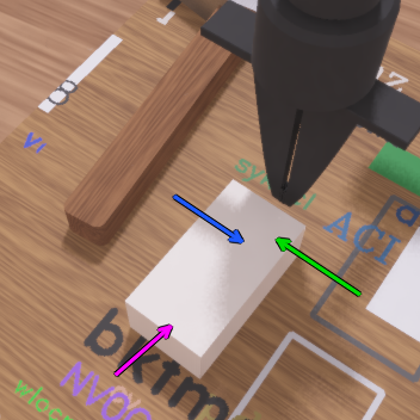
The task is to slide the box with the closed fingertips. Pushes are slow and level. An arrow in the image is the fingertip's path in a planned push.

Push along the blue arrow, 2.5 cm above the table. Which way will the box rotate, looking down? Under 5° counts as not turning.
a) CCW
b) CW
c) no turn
b
